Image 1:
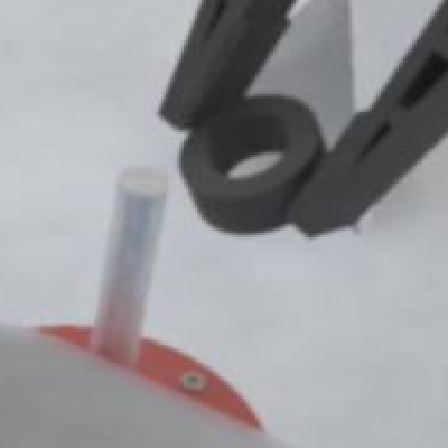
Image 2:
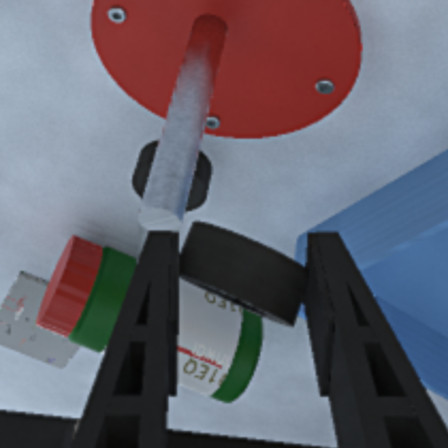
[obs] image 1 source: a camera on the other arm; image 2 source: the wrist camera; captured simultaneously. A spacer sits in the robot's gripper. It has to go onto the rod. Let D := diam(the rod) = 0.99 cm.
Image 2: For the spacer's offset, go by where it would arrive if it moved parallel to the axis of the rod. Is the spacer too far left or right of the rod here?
right
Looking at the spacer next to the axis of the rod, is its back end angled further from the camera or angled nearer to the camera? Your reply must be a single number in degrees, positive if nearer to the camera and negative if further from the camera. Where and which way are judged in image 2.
-26
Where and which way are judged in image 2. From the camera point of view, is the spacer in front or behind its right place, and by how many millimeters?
In front, 9.8 mm
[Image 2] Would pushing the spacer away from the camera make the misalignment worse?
No
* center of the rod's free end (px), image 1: (144, 180)
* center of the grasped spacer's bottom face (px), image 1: (263, 184)
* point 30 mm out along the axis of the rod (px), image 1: (168, 44)
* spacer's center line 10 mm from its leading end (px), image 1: (248, 147)
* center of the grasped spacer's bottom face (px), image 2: (251, 247)
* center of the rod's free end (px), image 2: (159, 221)
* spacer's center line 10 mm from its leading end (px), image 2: (232, 296)
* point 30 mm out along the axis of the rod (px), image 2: (123, 356)
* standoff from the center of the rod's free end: 7.3 mm
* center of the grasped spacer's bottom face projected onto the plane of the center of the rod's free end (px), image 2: (256, 216)
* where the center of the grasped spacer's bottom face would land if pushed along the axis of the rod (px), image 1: (255, 215)
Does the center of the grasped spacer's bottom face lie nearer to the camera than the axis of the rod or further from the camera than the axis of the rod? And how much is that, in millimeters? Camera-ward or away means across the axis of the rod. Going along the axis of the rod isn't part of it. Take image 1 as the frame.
5.0 mm nearer
